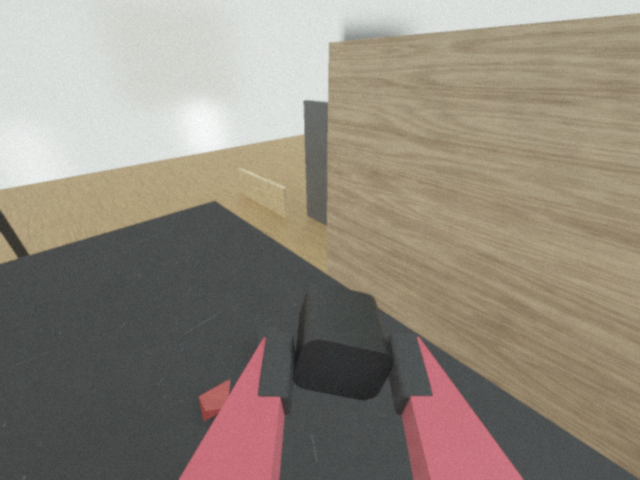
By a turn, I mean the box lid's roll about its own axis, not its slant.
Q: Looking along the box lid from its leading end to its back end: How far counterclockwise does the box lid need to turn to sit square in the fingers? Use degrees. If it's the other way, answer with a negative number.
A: -16.0
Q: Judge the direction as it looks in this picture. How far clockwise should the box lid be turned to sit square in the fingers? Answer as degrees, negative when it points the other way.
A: -16.0
